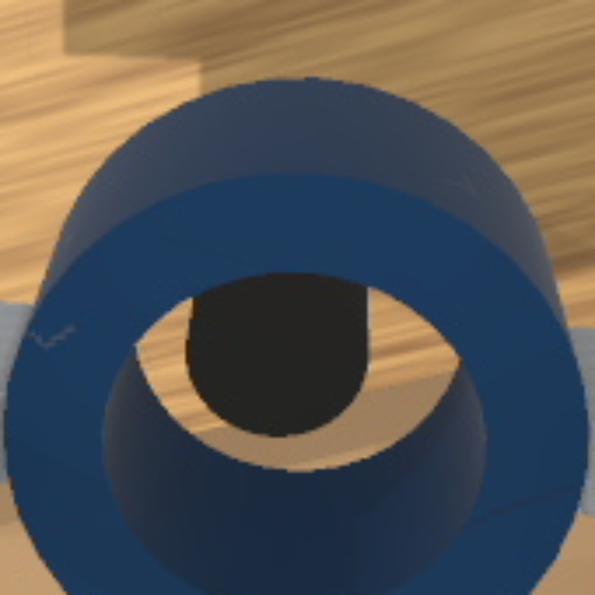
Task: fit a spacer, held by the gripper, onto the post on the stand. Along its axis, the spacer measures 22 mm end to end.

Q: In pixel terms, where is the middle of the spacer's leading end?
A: (297, 322)

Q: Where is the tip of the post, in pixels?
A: (276, 354)

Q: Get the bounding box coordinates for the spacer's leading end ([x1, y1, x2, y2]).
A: [46, 78, 554, 542]

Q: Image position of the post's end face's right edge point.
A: (368, 360)

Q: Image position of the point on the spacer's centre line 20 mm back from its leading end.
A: (292, 438)

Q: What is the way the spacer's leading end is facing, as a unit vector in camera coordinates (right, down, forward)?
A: [0.08, -0.41, 0.91]

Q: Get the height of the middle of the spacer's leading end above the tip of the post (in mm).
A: 2 mm

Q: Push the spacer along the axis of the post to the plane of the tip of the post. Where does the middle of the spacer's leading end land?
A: (298, 310)

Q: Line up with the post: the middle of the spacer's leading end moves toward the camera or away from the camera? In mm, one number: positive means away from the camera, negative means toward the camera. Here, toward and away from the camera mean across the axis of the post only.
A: 4

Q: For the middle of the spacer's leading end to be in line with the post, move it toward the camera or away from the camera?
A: away
